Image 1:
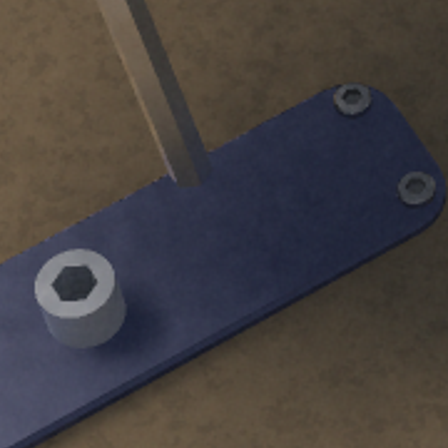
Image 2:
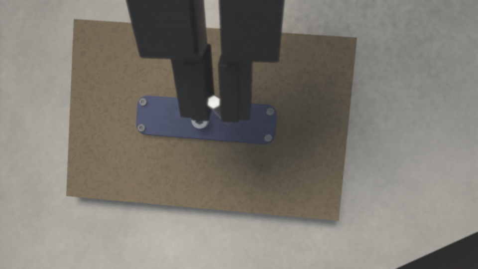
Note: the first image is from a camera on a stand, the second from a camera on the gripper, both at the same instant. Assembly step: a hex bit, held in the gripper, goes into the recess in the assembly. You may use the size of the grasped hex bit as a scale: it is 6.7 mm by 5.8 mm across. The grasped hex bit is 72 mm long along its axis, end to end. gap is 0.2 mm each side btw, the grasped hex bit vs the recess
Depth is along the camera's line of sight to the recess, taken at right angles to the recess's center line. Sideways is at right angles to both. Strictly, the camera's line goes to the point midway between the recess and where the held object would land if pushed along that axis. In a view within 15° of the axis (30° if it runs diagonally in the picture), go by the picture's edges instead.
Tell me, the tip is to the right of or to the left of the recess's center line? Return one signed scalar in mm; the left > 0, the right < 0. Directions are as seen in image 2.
-22.7

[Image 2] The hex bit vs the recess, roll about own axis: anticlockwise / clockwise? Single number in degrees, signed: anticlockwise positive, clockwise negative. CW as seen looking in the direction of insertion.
+2

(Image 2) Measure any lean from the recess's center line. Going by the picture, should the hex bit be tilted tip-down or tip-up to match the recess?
tip-up

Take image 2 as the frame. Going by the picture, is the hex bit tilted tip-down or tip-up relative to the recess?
tip-down
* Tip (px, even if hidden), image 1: (192, 173)
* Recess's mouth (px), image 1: (74, 283)
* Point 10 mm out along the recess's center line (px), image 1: (61, 248)
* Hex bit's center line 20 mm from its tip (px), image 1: (157, 90)
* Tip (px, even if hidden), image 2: (228, 120)
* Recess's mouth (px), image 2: (199, 120)
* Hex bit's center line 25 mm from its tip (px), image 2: (224, 115)
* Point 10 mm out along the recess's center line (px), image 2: (196, 120)
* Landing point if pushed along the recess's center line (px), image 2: (229, 120)
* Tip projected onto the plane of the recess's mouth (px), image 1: (202, 204)

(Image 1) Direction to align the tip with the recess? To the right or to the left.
Left

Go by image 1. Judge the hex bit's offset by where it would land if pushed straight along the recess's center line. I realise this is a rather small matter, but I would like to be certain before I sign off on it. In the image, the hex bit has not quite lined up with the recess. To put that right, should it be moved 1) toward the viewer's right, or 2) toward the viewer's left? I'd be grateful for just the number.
2

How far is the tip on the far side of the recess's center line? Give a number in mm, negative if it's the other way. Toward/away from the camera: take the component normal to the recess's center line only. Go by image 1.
+6.0

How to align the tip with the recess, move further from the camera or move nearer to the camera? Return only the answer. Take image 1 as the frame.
Nearer
